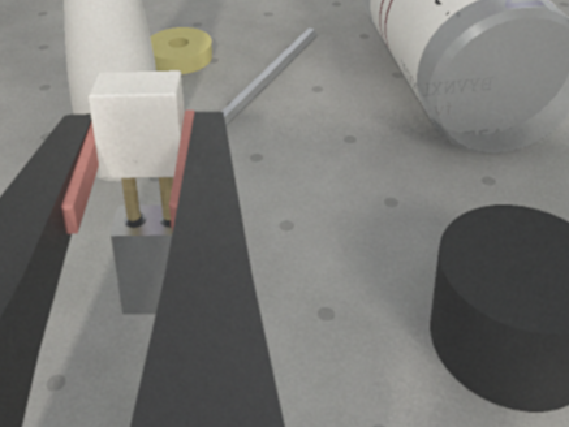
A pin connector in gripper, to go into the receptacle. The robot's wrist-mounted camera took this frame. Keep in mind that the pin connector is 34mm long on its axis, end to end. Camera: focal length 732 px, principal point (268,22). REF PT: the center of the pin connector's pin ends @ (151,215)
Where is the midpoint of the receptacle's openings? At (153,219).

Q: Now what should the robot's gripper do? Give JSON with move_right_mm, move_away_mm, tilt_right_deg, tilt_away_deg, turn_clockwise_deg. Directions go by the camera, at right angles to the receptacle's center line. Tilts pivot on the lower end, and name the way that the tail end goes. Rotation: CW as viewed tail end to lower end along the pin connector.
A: {"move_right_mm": 0.2, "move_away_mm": 0.0, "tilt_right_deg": 0, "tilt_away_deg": 0, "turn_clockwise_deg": 0}
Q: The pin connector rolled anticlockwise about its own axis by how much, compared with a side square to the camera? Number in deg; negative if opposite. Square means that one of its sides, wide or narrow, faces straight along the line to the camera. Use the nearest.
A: -12
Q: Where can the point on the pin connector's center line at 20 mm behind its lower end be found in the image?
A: (142,141)
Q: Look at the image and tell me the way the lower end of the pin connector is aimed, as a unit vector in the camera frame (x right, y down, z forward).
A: [0.02, 0.89, 0.46]
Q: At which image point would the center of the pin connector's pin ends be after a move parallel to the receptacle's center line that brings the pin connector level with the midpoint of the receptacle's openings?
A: (152,219)
